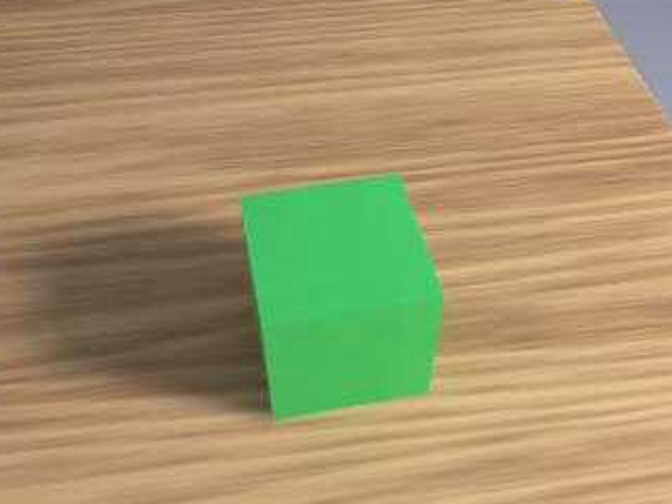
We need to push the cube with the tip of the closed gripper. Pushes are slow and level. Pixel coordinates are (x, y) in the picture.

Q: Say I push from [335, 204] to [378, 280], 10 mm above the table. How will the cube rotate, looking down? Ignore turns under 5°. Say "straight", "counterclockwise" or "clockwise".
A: clockwise
